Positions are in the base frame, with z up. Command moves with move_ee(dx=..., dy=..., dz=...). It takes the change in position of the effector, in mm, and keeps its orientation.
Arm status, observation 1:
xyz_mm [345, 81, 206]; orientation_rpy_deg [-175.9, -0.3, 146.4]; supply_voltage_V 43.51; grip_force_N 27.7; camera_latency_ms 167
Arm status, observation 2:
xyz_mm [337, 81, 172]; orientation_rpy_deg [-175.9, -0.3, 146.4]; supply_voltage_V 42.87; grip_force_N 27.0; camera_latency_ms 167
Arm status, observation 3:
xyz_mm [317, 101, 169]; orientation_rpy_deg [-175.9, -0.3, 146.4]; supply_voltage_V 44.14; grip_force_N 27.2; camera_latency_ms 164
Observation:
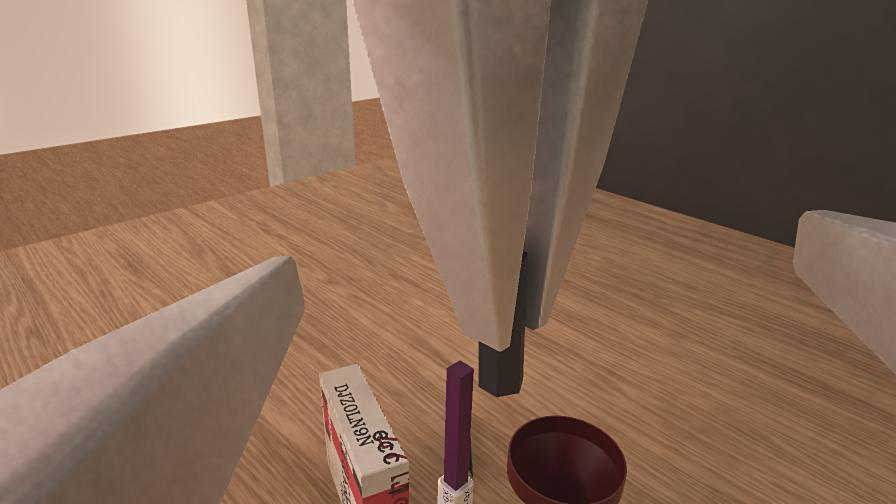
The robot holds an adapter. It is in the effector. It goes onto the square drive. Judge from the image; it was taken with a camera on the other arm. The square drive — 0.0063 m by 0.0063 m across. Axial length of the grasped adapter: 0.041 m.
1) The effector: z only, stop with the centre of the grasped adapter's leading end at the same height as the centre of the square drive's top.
move_ee(dx=0, dy=0, dz=-3)
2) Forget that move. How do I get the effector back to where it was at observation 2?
move_ee(dx=20, dy=-20, dz=3)
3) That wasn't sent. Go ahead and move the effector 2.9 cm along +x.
move_ee(dx=29, dy=0, dz=0)
